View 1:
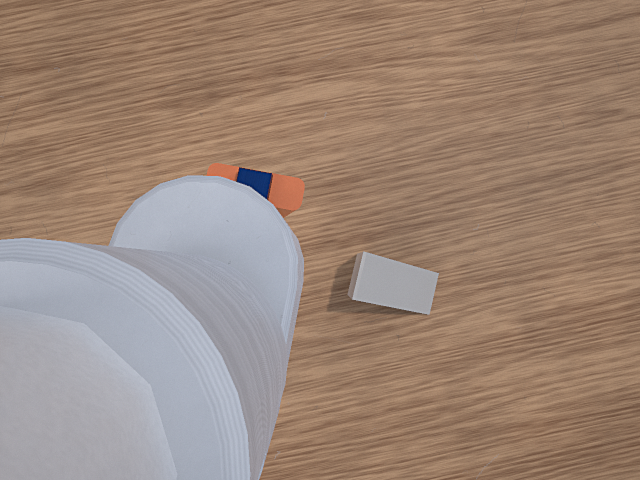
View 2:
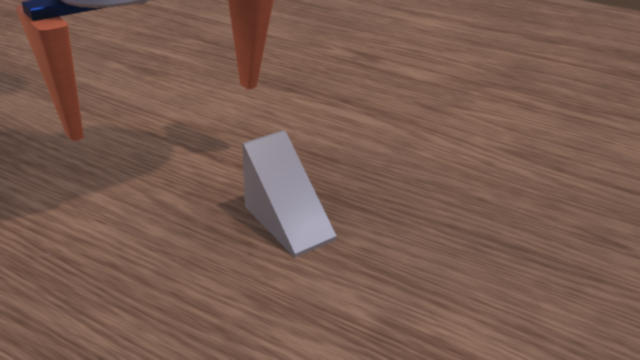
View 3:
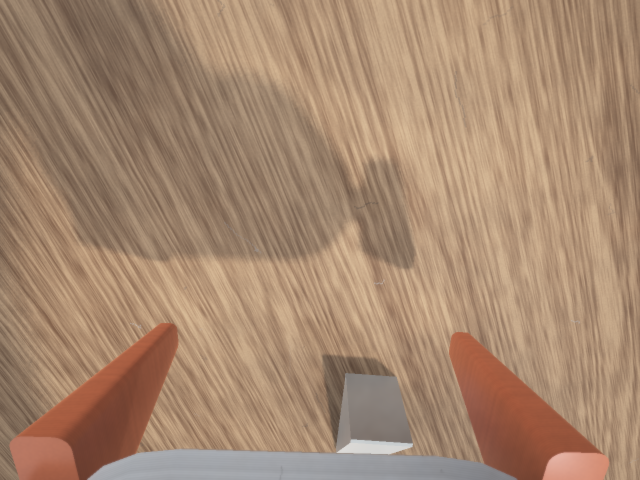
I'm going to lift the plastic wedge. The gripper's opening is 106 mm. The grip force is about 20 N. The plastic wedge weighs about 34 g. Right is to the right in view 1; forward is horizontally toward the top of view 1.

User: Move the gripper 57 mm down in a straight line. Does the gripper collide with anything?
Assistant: Yes
